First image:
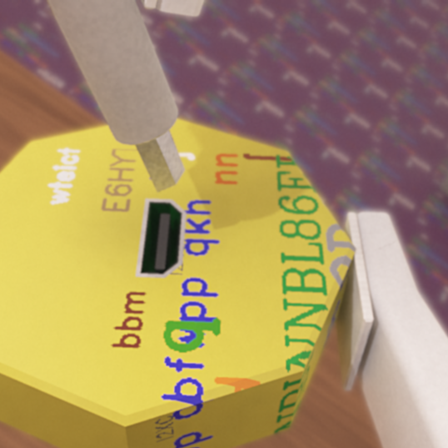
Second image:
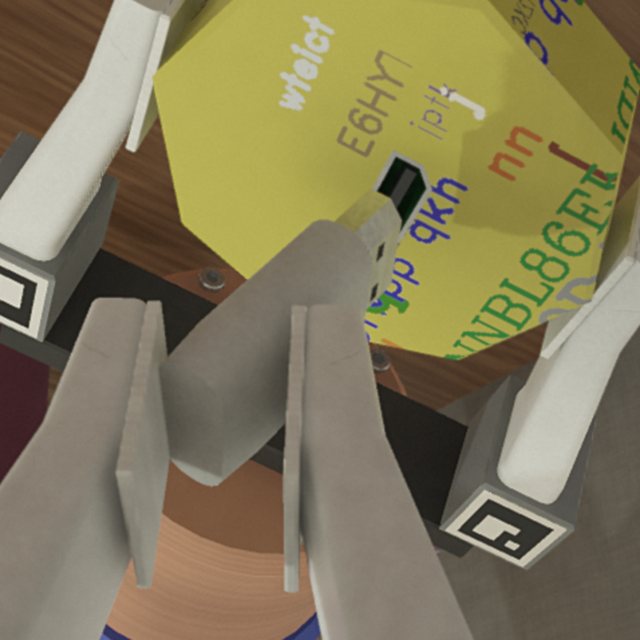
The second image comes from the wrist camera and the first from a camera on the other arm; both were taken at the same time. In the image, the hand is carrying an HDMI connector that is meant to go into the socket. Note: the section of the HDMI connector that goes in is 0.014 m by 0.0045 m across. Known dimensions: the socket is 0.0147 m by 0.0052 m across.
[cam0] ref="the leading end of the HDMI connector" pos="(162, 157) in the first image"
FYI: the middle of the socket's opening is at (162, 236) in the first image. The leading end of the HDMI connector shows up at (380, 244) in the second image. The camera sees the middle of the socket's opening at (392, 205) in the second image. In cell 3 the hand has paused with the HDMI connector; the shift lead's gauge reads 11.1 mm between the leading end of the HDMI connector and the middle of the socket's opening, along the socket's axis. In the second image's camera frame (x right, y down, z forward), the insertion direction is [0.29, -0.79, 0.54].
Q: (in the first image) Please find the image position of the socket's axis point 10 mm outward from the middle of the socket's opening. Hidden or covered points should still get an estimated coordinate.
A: (160, 184)

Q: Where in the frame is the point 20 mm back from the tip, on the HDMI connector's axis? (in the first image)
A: (105, 27)

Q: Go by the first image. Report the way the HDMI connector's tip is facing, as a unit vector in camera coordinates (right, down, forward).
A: [0.30, 0.61, 0.74]

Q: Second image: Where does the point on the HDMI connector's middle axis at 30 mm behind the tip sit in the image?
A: (220, 398)

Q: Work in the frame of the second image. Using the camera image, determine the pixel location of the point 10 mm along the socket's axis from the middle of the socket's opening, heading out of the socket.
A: (370, 260)

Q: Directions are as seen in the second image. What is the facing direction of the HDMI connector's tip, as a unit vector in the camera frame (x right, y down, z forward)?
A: [0.56, -0.63, 0.55]

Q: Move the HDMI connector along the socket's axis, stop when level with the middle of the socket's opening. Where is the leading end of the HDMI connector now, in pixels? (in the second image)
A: (406, 181)

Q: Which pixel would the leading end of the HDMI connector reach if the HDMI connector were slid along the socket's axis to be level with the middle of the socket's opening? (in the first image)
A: (164, 215)

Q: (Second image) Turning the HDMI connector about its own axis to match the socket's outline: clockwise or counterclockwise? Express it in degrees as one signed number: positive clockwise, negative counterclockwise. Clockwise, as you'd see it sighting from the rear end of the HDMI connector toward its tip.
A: 16.7

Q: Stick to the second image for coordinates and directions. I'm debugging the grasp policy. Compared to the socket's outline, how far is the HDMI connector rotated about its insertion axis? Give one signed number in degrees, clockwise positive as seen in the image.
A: -16.7°

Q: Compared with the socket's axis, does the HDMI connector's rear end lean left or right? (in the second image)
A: left

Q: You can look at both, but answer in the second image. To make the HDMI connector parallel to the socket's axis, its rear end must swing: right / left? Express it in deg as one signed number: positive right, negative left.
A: 17.8

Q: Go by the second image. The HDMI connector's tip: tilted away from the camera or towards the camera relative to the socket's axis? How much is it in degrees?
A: away, 1.3°

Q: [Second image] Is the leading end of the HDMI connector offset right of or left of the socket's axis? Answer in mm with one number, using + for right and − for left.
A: 0.5

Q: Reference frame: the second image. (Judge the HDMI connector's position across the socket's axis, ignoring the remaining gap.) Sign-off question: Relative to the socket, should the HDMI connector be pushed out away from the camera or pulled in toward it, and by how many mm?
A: Out away from the camera, 4.4 mm

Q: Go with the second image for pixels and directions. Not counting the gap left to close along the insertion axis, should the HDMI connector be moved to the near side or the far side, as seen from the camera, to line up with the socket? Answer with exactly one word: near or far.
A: far

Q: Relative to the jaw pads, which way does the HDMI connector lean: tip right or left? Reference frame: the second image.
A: right

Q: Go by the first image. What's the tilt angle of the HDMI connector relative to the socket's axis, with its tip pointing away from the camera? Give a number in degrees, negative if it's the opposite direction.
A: -1.3
